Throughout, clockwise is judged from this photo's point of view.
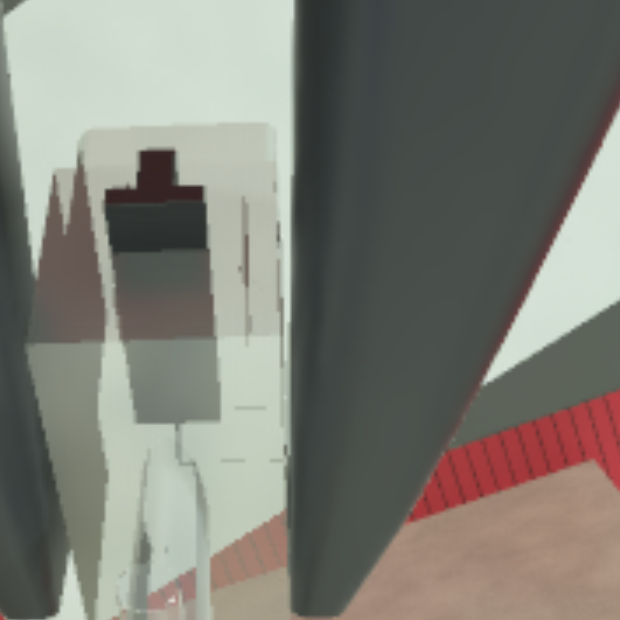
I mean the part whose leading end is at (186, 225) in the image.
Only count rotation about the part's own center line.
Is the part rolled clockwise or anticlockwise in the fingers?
anticlockwise
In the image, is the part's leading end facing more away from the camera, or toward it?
away
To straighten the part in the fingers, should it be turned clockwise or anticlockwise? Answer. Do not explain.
clockwise
